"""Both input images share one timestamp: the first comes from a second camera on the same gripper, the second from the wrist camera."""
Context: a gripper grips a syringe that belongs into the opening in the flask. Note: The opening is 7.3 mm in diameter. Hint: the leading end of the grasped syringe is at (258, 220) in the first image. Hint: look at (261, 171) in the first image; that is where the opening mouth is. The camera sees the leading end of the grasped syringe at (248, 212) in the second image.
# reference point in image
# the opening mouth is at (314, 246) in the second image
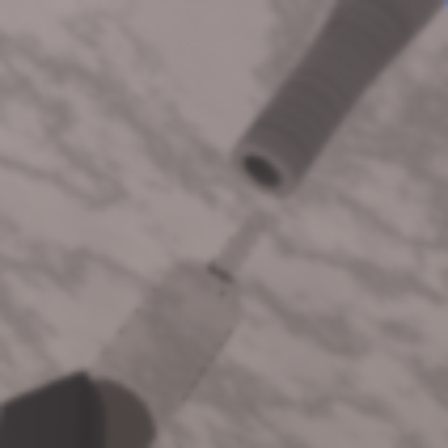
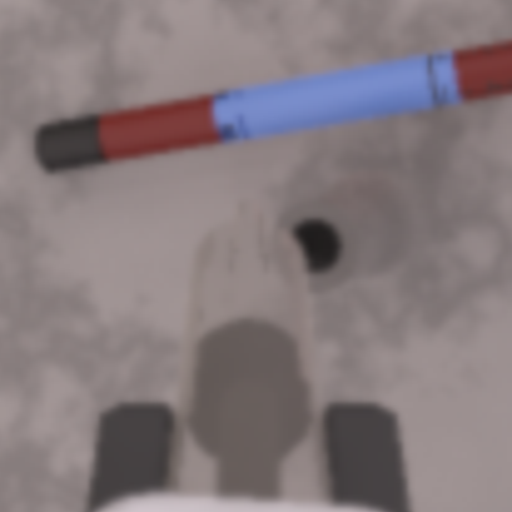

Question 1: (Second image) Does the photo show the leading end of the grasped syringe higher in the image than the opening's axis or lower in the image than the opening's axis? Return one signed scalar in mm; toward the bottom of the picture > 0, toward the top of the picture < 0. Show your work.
Tip at (248, 212), opening at (314, 246)
Gap along the axis ≈ 3.2 mm
Pushed straight in, it lands at (253, 211)
Its miss has a component of 34.0 px toward the top of the picture
Scale that way ≈ 7.63 px/mm
Offset = 34.0 / 7.63 = 4.5 mm
So: -4.5
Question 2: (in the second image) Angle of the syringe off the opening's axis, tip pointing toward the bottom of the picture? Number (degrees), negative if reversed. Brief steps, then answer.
Tip at (248, 212)
50 mm back along its center line: (248, 381)
If it were straight, that would be at (137, 235)
The difference has a component of 146.2 px toward the bottom of the picture
At about 10.54 px/mm, that's 146.2 / 10.54 = 13.9 mm
Its tail end leans asin(13.9 / 50) = 16° that way, so its tip points toward the top of the picture
So: -16
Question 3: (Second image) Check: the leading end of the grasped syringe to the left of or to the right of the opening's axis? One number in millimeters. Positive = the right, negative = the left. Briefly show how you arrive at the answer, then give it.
Tip at (248, 212), opening at (314, 246)
Gap along the axis ≈ 3.2 mm
Pushed straight in, it lands at (253, 211)
Its miss has a component of 60.8 px to the left
Scale that way ≈ 7.36 px/mm
Offset = 60.8 / 7.36 = 8.3 mm
So: -8.3
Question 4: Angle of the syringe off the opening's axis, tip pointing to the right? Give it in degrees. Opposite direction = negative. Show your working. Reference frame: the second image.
Tip at (248, 212)
50 mm back along its center line: (248, 381)
If it were straight, that would be at (137, 235)
The difference has a component of 103.6 px to the right
At about 9.95 px/mm, that's 103.6 / 9.95 = 10.4 mm
Its tail end leans asin(10.4 / 50) = 12° that way, so its tip points to the left
So: -12
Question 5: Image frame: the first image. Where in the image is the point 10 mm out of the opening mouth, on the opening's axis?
(229, 215)
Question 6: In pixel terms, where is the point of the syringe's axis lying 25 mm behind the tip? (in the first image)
(193, 308)
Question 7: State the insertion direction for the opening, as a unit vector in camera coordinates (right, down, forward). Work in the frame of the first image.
[0.58, -0.65, 0.49]
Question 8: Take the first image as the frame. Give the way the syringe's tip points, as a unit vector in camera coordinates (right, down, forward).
[0.50, -0.44, 0.75]
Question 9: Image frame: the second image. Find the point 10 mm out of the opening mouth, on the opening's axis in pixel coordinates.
(300, 251)
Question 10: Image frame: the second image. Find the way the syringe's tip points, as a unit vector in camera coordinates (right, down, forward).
[0.00, -0.15, 0.99]
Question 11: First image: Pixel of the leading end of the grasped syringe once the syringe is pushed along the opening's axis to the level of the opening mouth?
(267, 207)
